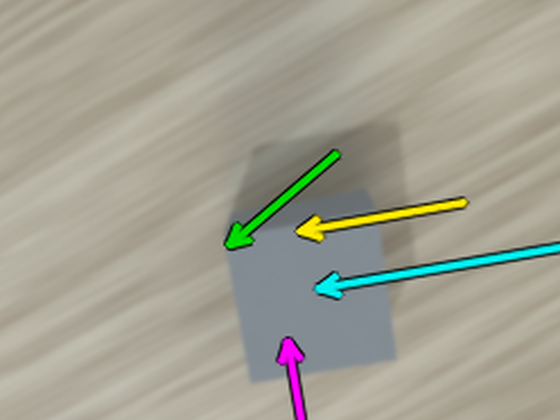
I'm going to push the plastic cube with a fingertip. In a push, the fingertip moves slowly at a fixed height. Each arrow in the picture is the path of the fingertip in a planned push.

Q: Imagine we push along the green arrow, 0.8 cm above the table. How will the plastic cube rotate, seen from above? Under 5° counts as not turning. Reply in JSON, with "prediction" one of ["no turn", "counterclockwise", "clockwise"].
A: {"prediction": "counterclockwise"}
